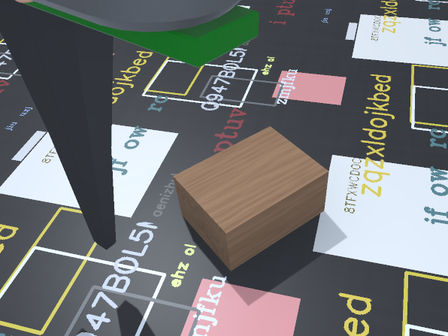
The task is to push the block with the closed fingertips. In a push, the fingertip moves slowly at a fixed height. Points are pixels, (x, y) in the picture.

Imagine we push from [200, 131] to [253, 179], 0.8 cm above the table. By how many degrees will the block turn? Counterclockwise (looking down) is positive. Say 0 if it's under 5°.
-16
